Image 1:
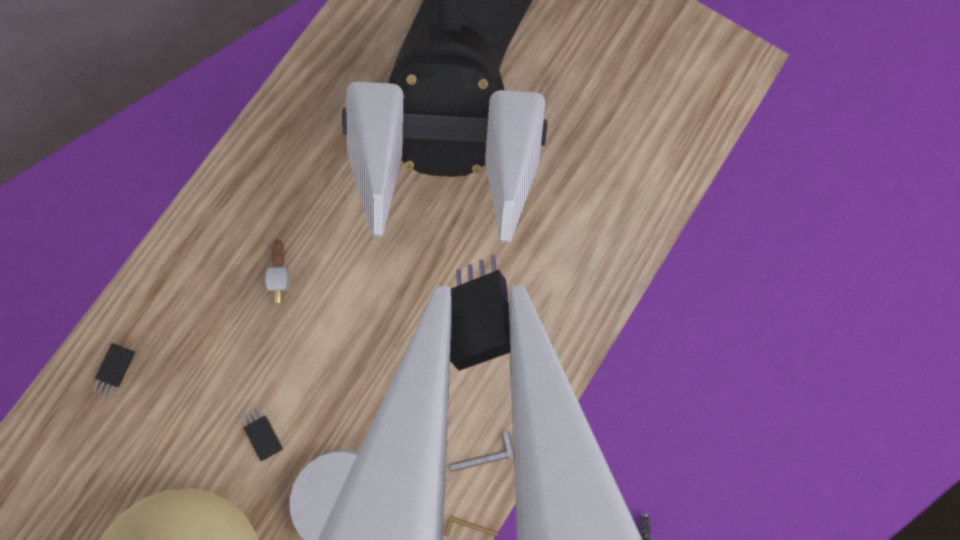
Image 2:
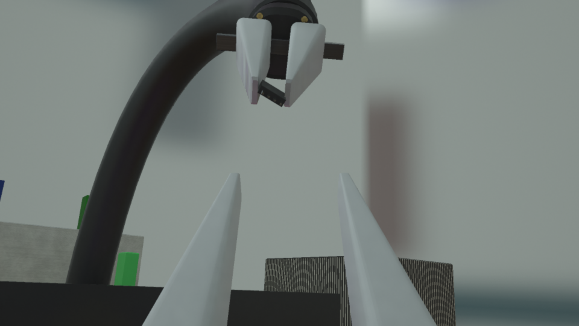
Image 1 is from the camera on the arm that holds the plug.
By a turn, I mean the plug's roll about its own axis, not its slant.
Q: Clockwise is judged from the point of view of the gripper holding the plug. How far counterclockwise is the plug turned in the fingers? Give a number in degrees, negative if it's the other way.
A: 27

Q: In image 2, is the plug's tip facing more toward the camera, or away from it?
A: Toward

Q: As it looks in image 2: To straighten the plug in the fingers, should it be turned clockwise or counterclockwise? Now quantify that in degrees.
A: Counterclockwise, 27°
